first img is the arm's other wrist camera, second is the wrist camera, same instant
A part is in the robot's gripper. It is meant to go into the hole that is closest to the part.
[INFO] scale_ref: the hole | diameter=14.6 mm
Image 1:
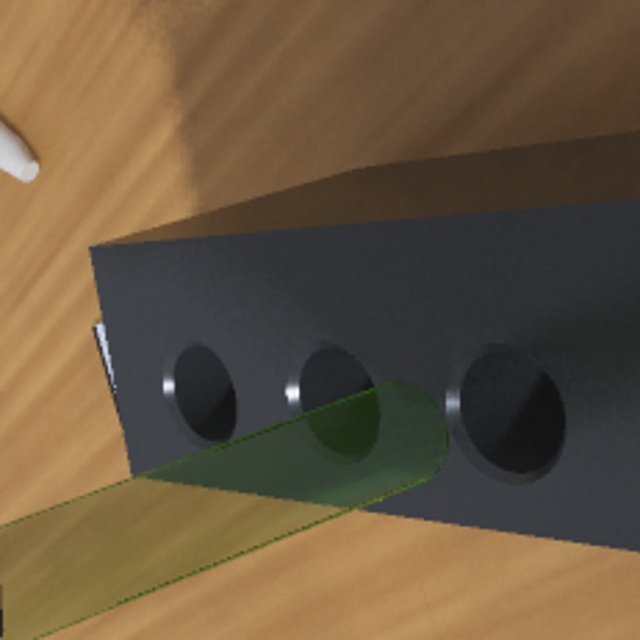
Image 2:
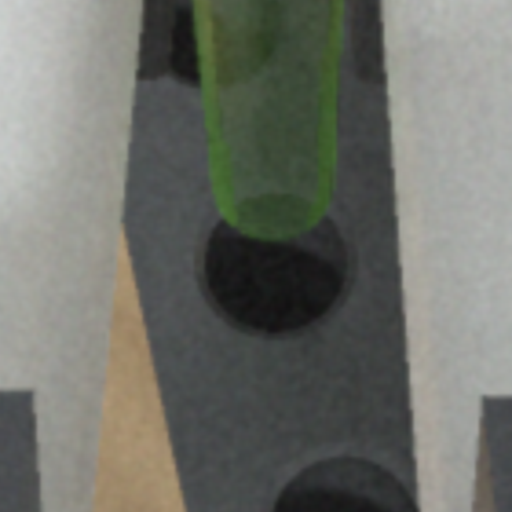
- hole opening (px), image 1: (503, 414)
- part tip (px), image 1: (411, 430)
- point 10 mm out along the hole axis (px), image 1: (440, 439)
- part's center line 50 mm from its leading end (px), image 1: (50, 570)
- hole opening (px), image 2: (275, 258)
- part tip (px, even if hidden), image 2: (273, 184)
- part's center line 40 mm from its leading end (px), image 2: (268, 14)
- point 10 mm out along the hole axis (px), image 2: (274, 225)
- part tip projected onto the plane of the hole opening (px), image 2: (274, 217)
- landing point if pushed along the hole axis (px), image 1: (473, 405)
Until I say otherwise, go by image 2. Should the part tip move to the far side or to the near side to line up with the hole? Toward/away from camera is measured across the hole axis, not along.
near side
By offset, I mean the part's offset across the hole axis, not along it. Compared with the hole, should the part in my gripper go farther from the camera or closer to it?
It should go closer to the camera.
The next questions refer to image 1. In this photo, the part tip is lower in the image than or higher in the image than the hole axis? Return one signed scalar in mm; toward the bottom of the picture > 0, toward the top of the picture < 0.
-2.2
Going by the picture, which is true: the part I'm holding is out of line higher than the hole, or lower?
higher
